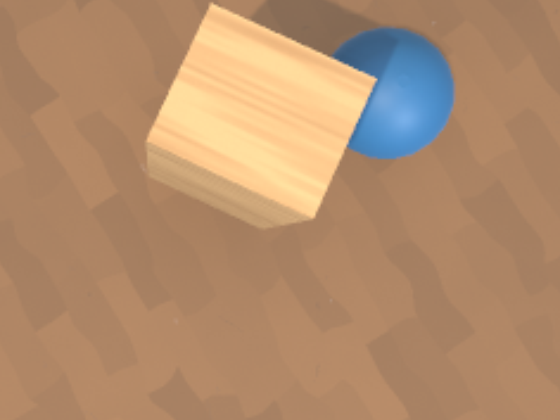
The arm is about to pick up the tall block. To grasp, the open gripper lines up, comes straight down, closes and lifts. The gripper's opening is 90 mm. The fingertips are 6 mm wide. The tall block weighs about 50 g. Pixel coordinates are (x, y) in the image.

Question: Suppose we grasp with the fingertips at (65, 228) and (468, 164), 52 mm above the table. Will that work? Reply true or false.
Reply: false
